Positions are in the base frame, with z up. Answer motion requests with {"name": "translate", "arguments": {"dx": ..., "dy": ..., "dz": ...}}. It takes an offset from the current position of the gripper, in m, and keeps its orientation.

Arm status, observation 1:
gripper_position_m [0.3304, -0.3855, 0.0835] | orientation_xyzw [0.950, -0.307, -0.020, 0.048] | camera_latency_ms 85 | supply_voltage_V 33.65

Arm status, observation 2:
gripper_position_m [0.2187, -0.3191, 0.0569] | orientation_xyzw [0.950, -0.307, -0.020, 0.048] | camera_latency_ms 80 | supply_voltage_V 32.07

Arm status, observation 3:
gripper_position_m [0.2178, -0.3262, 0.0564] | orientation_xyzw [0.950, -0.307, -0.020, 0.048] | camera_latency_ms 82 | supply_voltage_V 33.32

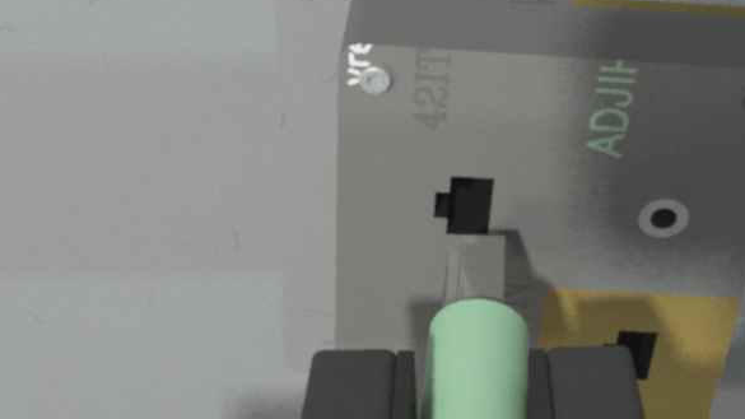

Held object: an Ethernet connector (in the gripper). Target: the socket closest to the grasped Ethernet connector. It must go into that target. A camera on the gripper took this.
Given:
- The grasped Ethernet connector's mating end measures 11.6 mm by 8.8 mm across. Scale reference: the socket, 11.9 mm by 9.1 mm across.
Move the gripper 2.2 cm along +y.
{"name": "translate", "arguments": {"dx": 0.0000, "dy": 0.0220, "dz": 0.0000}}
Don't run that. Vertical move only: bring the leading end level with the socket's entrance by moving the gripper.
{"name": "translate", "arguments": {"dx": 0.0000, "dy": 0.0000, "dz": -0.0085}}
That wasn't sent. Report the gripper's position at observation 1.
[0.3304, -0.3855, 0.0835]
